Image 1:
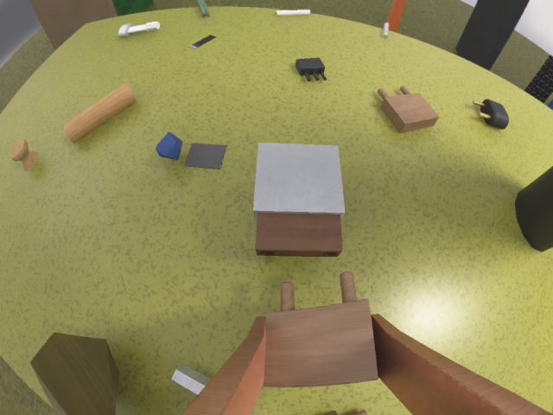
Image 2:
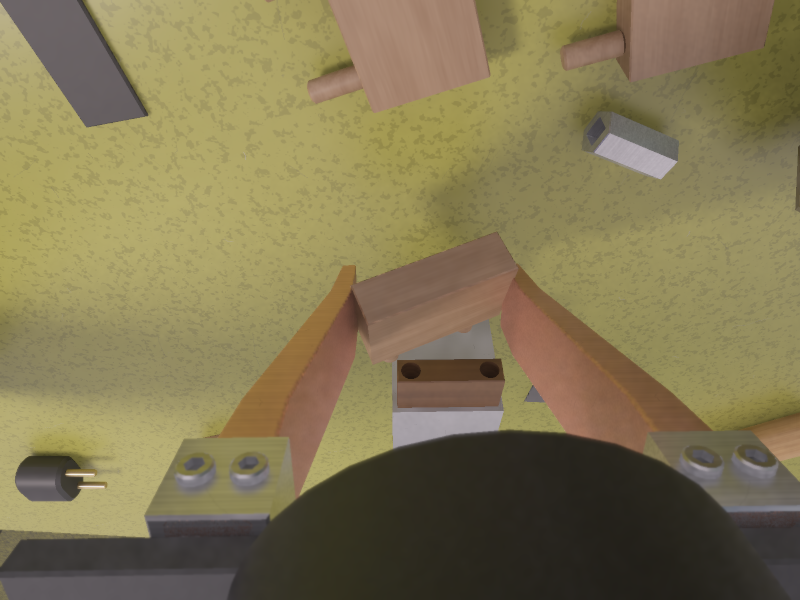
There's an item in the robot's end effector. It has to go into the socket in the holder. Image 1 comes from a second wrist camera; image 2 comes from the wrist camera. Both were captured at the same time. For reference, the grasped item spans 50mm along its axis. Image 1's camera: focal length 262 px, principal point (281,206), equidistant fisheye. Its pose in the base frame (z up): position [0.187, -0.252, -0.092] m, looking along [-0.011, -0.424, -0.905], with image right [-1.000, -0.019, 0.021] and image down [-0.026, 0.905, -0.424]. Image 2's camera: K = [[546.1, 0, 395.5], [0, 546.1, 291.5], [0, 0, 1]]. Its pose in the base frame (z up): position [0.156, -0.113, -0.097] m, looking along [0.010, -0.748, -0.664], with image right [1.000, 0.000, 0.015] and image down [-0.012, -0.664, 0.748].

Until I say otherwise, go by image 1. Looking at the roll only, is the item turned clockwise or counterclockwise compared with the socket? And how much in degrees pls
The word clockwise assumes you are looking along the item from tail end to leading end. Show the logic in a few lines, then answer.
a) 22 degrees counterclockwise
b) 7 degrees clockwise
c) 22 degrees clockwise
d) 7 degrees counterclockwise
Across its leading end, its midline runs from (281,284) to (353,272)
Matched to the socket, that would run from (278,279) to (352,278)
So it's rolled about 22° counterclockwise
Answer: a

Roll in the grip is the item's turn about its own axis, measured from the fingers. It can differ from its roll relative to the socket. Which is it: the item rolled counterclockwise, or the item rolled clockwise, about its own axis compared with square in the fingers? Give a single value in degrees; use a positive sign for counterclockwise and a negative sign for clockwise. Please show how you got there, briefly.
Across its leading end, its midline runs from (281,284) to (353,272)
Square in the fingers, that would run from (278,279) to (352,278)
So it's rolled about 22° counterclockwise
Answer: 22

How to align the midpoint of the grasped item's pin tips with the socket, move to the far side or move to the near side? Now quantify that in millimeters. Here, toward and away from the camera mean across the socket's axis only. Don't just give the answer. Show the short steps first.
Image 1: leading end at (316,279), socket at (298,254)
Image 2: leading end at (426,339), socket at (450,370)
Let g be the gap along the axis, d the offset away from image 1's camera, and s the offset to the right in image 1
s ≈ 8.1 mm
In image 1 it looks 12.2 mm out along the axis: 0.97 g + 0.25 d - 0.01 s = 12.2
In image 2 it looks 9.5 mm out along the axis: 0.56 g + 0.79 d - 0.25 s = 9.5
Solving: g = 10.9 mm, d = 6.9 mm
Answer: 6.9 mm to the near side

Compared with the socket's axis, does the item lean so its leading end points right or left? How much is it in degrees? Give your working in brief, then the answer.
Leading end at (316,279)
30 mm back along its center line: (319,341)
If it were straight, that would be at (316,342)
The difference has a component of 2.6 px right
At about 2.27 px/mm, that's 2.6 / 2.27 = 1.1 mm
Its tail end leans asin(1.1 / 30) = 2° that way, so its leading end points left
Answer: 2 degrees left

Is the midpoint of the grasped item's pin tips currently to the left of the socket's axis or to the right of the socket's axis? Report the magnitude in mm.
8.1 mm right

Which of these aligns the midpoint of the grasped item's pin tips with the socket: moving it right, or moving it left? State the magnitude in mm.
8.1 mm left

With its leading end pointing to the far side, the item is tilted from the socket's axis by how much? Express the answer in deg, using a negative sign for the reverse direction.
16
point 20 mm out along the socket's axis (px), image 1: (298,297)
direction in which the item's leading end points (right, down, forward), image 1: [0.01, -0.76, 0.65]
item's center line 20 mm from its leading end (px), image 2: (429,317)
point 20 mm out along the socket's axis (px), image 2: (454,337)
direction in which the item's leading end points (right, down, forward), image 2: [0.00, 0.44, 0.90]
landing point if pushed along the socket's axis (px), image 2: (425,357)
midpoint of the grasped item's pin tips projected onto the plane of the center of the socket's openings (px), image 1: (315,257)
